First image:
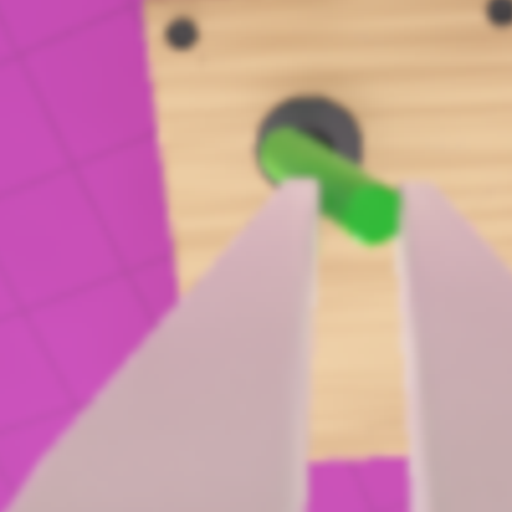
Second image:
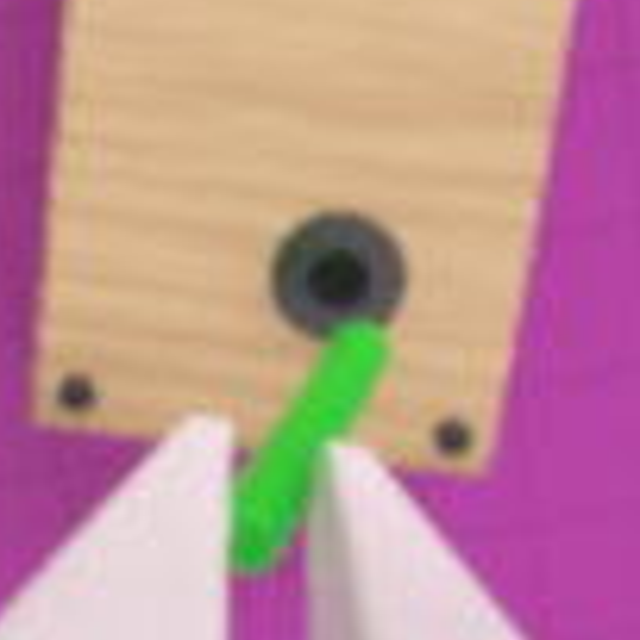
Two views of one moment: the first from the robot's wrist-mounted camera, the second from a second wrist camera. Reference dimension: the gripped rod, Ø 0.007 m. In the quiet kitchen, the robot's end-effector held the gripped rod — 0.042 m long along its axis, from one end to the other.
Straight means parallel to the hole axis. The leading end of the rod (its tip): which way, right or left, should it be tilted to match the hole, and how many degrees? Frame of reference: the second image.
Left, 19°

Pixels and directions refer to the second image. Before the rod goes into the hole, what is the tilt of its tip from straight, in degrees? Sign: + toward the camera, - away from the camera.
+3°

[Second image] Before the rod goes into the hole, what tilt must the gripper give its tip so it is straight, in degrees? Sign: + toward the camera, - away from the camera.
-3°

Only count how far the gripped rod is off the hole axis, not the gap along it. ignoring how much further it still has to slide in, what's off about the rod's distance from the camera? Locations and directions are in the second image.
it's too far

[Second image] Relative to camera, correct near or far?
Near

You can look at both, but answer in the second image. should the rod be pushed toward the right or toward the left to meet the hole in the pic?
toward the left

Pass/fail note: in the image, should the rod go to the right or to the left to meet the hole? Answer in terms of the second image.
To the left

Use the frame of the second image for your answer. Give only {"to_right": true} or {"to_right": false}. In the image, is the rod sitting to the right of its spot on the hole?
{"to_right": true}
